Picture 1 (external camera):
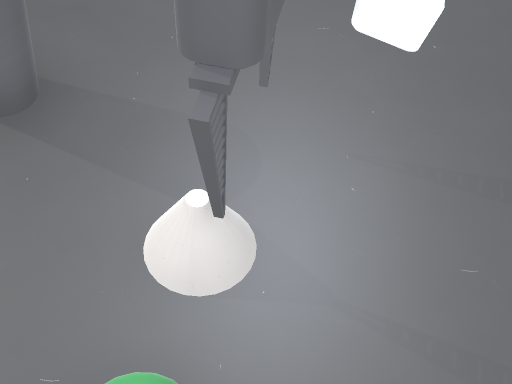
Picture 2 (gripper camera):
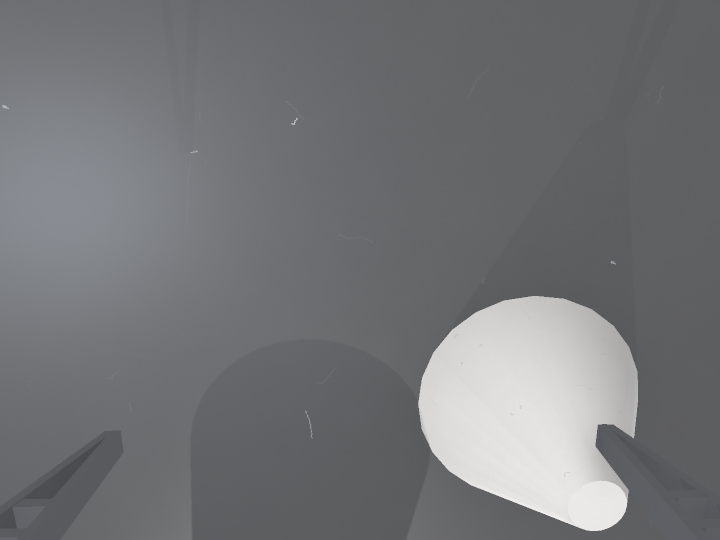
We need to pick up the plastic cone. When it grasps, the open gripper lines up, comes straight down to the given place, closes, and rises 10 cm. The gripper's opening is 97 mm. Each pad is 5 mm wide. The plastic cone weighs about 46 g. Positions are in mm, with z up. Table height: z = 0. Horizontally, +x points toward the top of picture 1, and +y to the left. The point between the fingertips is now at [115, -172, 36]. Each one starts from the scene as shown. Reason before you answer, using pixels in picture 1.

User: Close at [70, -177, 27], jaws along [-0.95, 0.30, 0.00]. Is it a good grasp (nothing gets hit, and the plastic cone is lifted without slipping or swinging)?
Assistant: Open fingertips: [219, 299] and [278, 154]
Their height above the table: 27 mm
Way in: clear.
Between the pads: nothing. They close 9 mm to the side of it.
Answer: No.

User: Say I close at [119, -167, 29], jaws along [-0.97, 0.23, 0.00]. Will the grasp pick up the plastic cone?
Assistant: Open fingertips: [209, 215] and [253, 91]
Their height above the table: 29 mm
Way in: a finger hits the plastic cone at [202, 202].
Answer: No.
